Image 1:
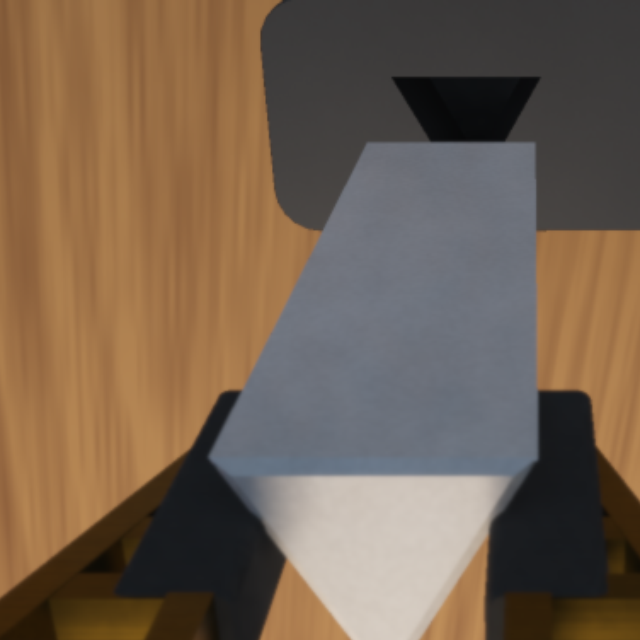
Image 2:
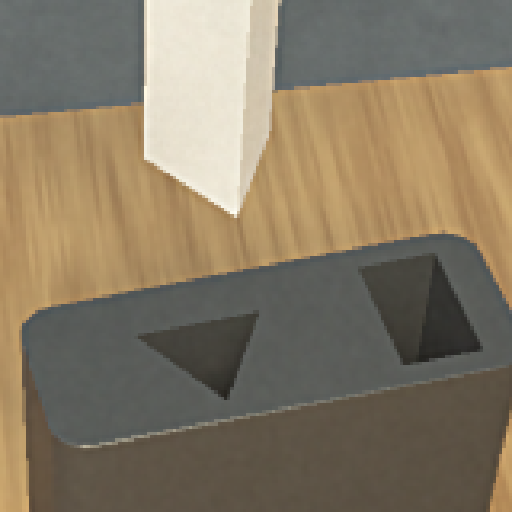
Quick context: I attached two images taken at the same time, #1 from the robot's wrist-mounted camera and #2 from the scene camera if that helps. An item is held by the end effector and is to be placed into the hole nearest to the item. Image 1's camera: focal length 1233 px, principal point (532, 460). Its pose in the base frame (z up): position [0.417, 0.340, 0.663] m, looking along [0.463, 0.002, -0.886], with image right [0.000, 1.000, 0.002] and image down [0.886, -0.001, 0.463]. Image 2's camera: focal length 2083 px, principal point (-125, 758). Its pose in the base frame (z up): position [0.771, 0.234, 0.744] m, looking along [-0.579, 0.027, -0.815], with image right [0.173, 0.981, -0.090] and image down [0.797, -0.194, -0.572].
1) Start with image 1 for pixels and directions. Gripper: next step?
It's lined up and straight, so push it straight in.
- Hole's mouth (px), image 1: (467, 121)
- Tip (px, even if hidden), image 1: (453, 188)
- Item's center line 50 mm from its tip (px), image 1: (427, 307)
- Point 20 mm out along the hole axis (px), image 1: (461, 147)
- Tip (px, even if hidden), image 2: (216, 173)
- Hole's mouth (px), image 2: (207, 348)
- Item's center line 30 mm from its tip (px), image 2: (223, 37)
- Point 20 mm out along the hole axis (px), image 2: (211, 275)
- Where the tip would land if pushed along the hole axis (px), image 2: (206, 349)
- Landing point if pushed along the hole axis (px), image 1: (466, 121)
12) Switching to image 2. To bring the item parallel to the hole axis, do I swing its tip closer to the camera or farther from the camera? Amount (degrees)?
0°
